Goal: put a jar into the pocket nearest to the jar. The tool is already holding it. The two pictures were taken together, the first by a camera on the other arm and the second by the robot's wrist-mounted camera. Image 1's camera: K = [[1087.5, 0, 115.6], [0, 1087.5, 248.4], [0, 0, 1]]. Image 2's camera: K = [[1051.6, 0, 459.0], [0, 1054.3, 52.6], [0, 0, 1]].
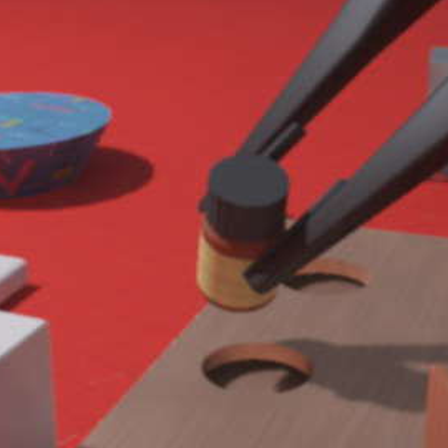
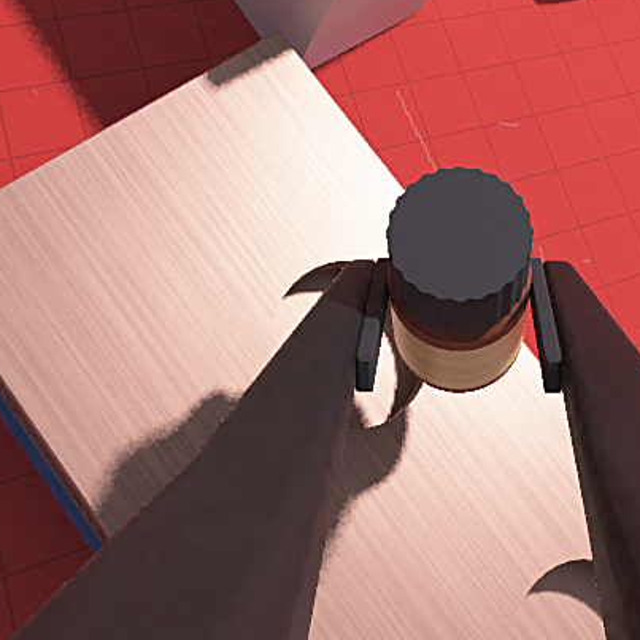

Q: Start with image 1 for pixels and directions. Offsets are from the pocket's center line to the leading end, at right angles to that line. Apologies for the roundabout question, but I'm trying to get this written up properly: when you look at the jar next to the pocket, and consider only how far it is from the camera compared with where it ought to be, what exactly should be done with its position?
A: Move it closer to the camera

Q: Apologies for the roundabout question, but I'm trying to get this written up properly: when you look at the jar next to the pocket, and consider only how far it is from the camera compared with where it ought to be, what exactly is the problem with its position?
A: It's too far from the camera

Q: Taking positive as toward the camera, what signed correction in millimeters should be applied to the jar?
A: +13 mm

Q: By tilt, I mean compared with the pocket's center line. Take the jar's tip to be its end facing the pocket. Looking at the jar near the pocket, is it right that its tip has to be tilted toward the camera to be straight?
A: Yes

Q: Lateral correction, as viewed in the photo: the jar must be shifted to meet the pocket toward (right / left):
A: Right

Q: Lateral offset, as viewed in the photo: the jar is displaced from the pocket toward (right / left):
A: Left

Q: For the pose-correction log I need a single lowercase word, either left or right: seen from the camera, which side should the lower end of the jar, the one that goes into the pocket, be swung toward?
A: right

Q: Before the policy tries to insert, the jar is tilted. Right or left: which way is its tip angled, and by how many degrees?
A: Left, 4.5 degrees
